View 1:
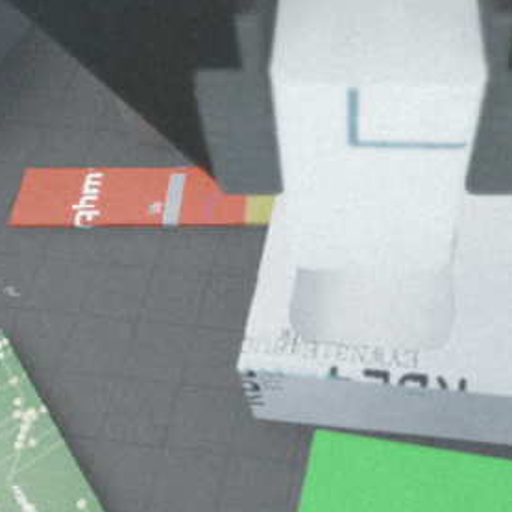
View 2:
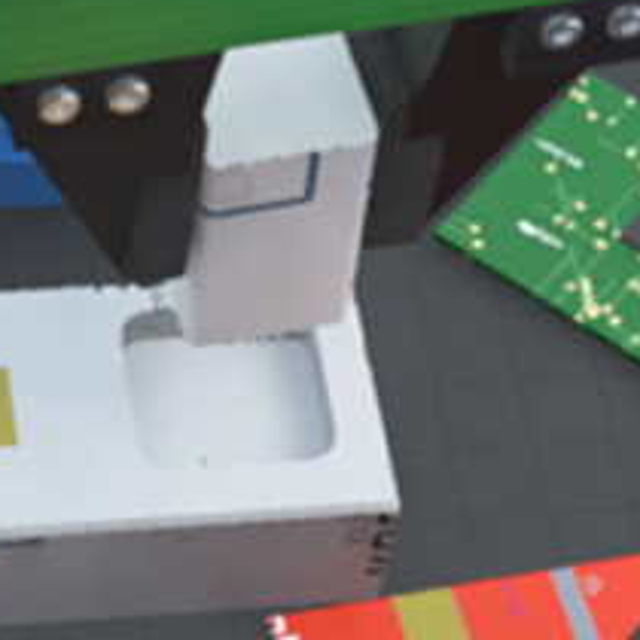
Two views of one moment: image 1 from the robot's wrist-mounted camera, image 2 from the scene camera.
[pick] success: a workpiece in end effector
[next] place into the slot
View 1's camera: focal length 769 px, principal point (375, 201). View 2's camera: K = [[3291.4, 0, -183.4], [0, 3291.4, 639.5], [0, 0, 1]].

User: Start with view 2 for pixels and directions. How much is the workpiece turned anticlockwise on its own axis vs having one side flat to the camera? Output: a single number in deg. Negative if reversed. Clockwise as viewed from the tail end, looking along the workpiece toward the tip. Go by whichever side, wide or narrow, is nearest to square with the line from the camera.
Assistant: +20
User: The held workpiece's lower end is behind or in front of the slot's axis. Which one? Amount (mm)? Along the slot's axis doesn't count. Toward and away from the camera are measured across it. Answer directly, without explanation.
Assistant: 1.9 mm behind
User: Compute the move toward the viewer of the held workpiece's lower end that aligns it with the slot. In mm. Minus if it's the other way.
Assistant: +1.9
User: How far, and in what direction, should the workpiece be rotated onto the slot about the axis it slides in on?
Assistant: 6 degrees clockwise
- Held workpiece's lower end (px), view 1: (370, 205)
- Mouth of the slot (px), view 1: (376, 273)
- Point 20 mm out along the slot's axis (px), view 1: (376, 205)
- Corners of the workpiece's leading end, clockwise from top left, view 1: (299, 146), (440, 149), (448, 271), (290, 268)
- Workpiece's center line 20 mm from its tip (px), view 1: (374, 113)
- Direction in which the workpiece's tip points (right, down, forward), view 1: [-0.03, 0.58, 0.81]
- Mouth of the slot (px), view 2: (227, 384)
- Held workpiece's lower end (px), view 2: (248, 271)
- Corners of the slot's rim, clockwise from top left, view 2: (115, 312), (309, 299), (342, 458), (142, 471)
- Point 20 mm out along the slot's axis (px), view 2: (243, 293)
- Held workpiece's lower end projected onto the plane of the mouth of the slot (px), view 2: (230, 373)
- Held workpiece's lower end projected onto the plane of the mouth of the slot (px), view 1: (371, 281)
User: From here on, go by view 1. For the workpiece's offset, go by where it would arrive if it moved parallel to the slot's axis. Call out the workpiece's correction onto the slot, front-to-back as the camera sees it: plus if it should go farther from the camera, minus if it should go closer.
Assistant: +1.7 mm
